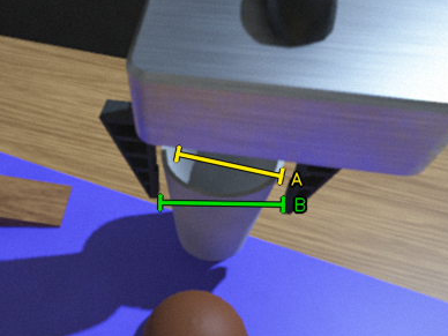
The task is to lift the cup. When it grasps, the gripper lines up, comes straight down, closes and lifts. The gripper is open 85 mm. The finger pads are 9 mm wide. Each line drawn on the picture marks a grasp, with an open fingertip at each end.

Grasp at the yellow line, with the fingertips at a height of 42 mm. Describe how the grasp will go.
It slips out of the fingers as they lift.
